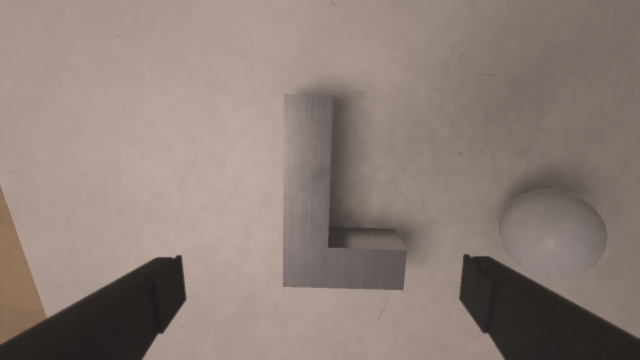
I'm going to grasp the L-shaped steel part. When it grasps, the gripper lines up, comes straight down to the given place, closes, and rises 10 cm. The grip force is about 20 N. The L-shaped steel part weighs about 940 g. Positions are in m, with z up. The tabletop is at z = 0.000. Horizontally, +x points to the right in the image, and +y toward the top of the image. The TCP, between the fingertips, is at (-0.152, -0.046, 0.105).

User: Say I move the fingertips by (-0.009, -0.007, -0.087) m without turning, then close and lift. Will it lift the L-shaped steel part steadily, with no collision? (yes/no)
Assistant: yes

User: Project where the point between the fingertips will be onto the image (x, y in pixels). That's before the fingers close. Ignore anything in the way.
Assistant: (306, 211)

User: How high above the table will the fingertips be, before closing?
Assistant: 0.018 m

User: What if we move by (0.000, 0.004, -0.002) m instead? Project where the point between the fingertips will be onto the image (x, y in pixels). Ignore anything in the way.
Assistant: (322, 261)

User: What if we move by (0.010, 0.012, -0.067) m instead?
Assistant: (342, 188)

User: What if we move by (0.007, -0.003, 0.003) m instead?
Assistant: (346, 292)

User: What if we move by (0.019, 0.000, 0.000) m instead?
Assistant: (381, 277)

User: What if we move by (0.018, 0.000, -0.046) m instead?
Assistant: (361, 225)

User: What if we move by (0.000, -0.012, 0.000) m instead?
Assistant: (322, 311)

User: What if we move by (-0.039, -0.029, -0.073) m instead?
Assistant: (252, 257)

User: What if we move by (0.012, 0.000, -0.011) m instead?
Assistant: (354, 260)
